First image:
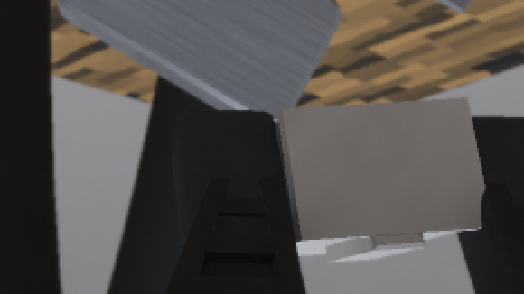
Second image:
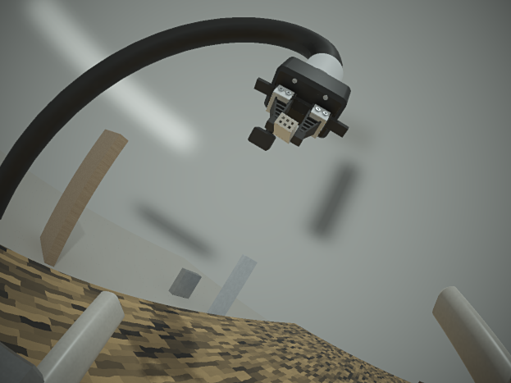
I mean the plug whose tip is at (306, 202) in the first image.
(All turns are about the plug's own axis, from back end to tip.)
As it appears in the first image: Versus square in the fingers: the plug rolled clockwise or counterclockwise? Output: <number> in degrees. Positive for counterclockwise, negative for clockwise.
5
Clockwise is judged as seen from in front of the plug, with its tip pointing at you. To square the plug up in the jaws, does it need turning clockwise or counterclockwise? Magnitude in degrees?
counterclockwise, 5°
